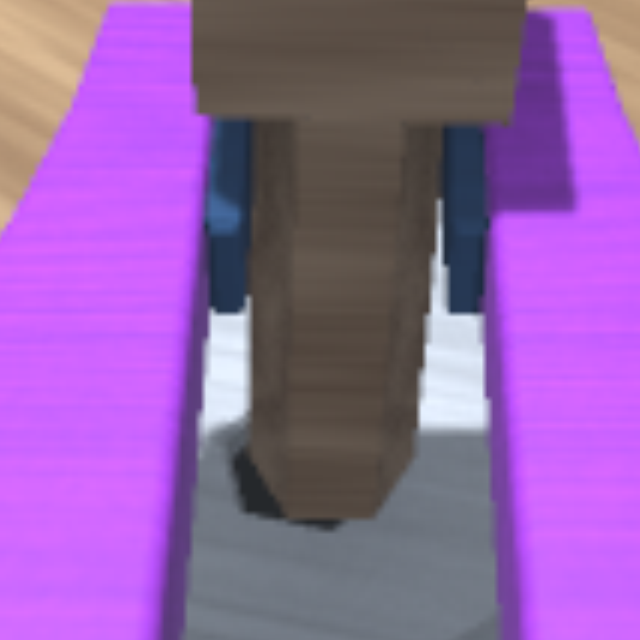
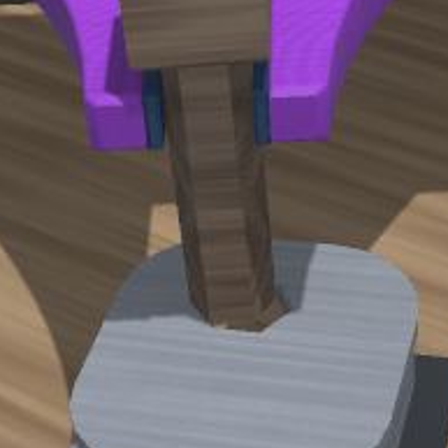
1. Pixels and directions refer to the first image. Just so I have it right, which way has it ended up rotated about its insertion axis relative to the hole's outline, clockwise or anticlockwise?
Anticlockwise
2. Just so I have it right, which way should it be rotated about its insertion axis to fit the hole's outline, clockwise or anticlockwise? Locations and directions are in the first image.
Clockwise
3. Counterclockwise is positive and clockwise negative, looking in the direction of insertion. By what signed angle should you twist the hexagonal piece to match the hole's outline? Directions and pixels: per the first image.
-13°
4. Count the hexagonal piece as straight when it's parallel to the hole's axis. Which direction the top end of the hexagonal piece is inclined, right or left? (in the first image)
It is inclined to the right.
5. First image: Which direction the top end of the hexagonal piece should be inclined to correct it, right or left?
It should be inclined to the left.
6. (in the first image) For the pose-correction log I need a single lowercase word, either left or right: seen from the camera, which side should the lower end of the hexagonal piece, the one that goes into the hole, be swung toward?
right
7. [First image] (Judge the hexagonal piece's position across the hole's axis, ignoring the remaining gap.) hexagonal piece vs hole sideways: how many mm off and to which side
1.7 mm, right
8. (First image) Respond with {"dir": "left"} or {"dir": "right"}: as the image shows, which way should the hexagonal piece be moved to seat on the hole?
{"dir": "left"}
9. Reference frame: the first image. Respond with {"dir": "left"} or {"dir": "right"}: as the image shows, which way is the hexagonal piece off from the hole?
{"dir": "right"}
